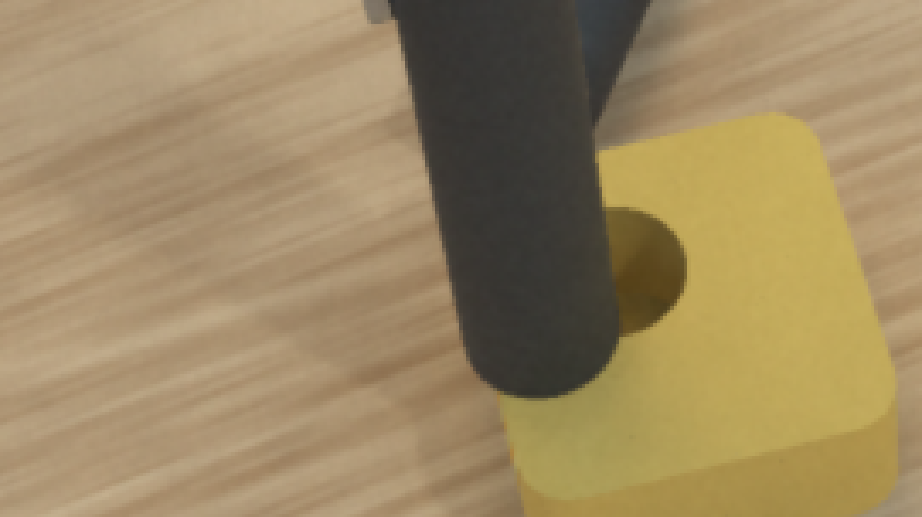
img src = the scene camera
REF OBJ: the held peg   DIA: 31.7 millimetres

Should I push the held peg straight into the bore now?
No. Shift the held peg 15 mm right and 12 mm away from the camera. Then slide it straight in.
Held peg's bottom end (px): (541, 331)
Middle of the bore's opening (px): (609, 271)
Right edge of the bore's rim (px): (686, 258)
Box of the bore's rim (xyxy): [531, 207, 687, 338]
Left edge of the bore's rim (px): (531, 284)
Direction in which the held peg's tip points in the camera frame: [0.02, 0.64, 0.77]
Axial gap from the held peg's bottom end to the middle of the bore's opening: 0 mm
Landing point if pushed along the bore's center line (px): (541, 331)
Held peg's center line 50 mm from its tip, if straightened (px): (516, 188)
